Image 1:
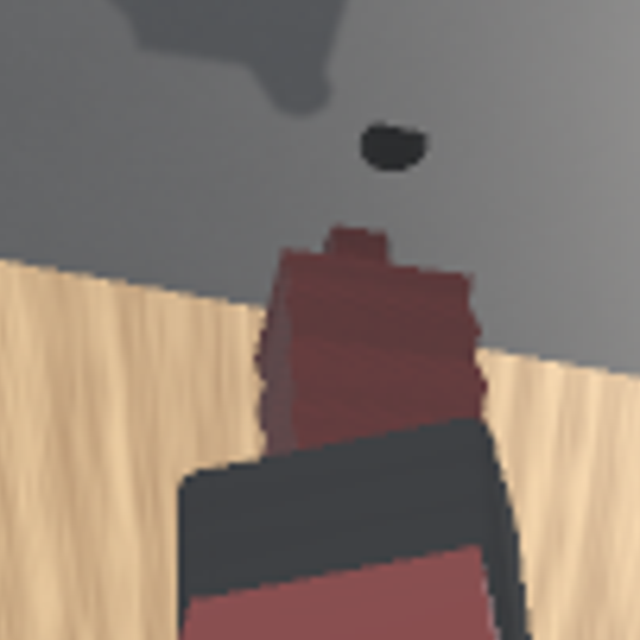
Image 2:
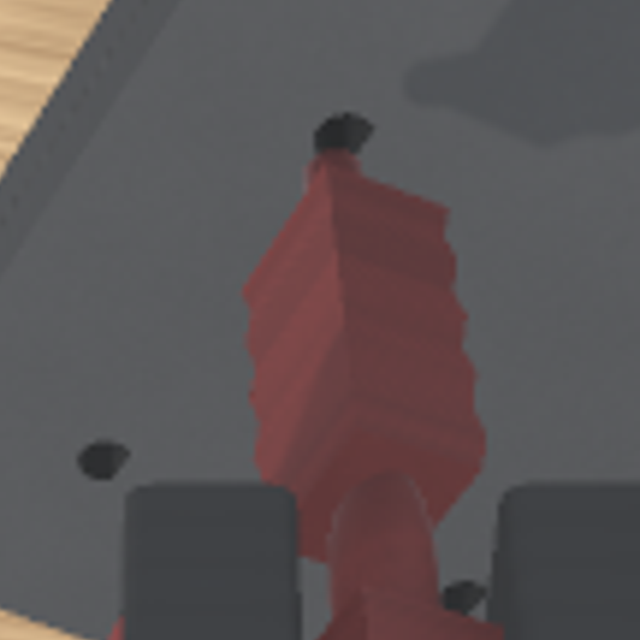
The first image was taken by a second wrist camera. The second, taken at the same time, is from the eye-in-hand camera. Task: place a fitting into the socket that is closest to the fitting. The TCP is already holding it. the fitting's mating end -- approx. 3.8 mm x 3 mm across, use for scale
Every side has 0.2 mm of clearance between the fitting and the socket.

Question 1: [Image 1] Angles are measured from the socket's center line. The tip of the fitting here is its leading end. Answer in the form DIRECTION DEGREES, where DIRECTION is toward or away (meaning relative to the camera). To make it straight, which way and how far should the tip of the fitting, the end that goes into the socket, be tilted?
toward 2.3

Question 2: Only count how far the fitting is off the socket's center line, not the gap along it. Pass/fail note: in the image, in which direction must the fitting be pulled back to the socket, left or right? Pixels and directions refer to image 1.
Right

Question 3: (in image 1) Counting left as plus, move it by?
-3 mm

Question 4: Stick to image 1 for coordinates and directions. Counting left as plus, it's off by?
3 mm

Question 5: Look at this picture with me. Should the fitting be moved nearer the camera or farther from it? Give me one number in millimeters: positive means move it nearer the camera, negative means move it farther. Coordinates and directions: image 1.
+2 mm
